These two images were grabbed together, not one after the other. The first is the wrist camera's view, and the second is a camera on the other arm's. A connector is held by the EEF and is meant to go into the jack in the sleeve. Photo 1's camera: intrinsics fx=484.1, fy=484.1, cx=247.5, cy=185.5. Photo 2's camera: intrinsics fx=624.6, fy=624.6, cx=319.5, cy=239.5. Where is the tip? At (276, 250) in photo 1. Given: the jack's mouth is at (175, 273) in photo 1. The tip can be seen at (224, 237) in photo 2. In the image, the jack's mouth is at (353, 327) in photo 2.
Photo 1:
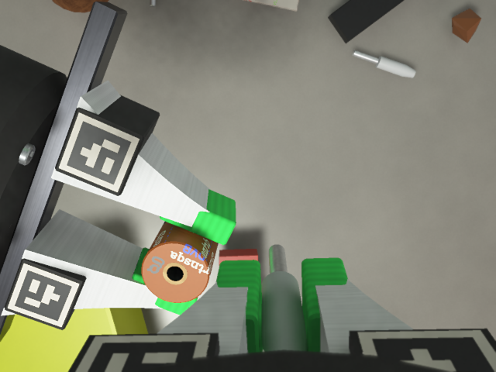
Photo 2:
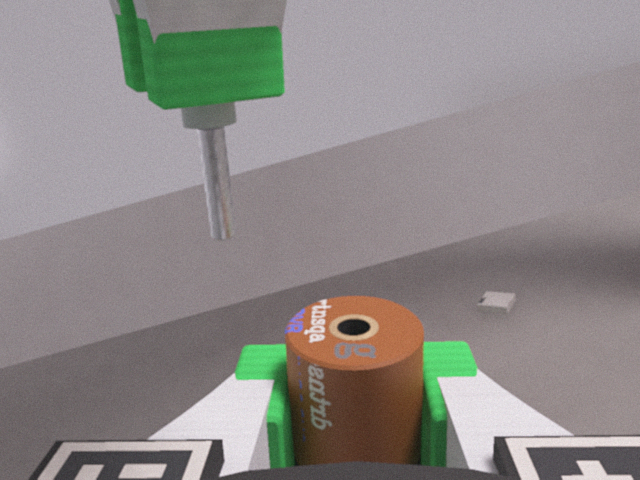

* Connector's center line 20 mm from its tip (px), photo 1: (280, 293)
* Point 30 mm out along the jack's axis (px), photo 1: (146, 344)
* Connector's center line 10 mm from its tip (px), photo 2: (216, 176)
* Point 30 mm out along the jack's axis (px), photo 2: (347, 93)
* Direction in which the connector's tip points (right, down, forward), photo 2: [0.06, 0.93, 0.37]
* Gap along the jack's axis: 5.0 mm
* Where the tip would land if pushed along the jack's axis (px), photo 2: (227, 266)
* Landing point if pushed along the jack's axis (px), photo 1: (276, 242)
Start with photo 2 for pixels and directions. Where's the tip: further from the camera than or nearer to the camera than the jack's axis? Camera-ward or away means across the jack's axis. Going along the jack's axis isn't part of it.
Further
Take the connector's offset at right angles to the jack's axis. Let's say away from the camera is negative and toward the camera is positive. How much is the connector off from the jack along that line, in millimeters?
-21.9 mm
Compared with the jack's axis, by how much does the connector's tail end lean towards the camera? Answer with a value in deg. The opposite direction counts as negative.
-2
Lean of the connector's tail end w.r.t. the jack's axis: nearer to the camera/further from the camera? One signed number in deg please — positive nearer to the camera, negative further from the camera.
-2
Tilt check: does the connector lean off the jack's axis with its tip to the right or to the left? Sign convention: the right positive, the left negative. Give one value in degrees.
1
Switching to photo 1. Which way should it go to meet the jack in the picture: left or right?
Left
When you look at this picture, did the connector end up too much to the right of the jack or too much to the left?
right
